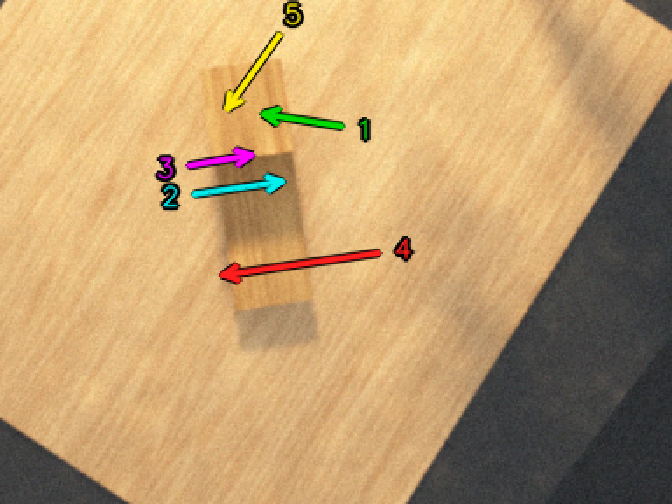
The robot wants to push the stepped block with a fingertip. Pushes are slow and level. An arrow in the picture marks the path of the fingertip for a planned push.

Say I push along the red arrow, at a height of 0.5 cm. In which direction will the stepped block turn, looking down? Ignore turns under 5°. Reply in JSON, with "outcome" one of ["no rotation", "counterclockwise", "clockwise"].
{"outcome": "clockwise"}
